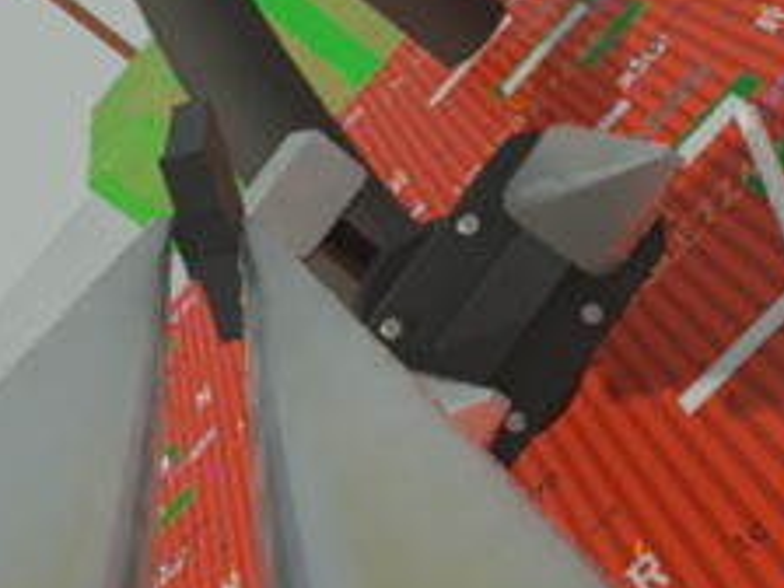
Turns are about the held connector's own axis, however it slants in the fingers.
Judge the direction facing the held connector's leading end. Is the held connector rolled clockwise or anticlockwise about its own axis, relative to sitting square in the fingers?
clockwise
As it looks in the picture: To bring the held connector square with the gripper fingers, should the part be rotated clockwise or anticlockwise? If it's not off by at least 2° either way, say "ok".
clockwise
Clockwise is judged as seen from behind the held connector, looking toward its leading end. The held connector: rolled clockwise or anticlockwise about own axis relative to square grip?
anticlockwise
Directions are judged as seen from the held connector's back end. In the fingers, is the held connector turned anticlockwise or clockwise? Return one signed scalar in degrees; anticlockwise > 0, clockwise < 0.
+17
